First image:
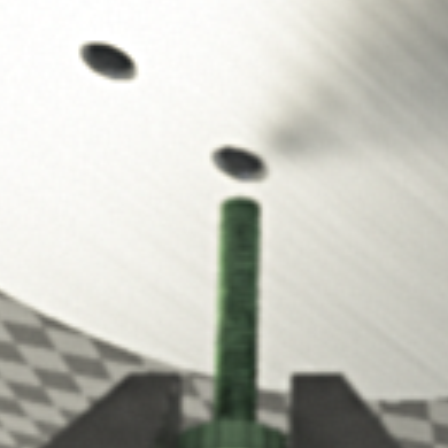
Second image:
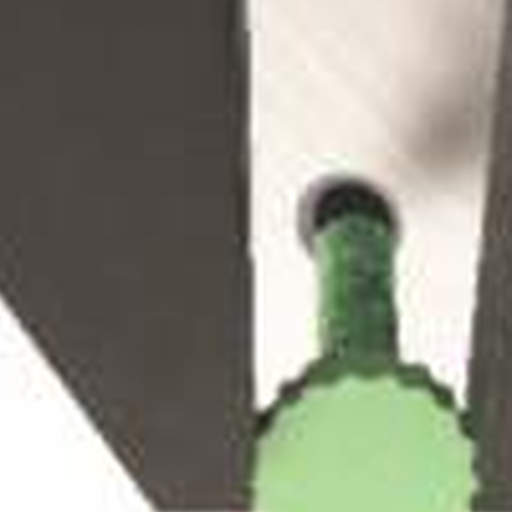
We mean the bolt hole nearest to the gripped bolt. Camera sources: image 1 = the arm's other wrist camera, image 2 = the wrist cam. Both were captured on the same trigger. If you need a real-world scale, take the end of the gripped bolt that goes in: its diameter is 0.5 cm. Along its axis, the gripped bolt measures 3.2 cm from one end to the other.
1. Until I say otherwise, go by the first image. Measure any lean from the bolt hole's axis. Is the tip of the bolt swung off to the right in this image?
No.

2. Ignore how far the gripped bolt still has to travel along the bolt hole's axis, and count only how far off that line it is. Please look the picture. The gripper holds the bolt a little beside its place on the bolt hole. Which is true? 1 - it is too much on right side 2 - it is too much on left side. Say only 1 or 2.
1

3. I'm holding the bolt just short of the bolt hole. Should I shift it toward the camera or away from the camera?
I should shift it away from the camera.
